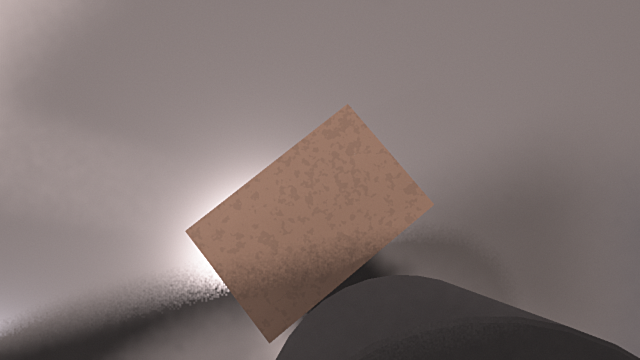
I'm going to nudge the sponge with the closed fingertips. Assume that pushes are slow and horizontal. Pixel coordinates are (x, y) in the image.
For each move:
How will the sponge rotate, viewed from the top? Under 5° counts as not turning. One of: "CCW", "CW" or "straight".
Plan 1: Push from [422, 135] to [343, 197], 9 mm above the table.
straight
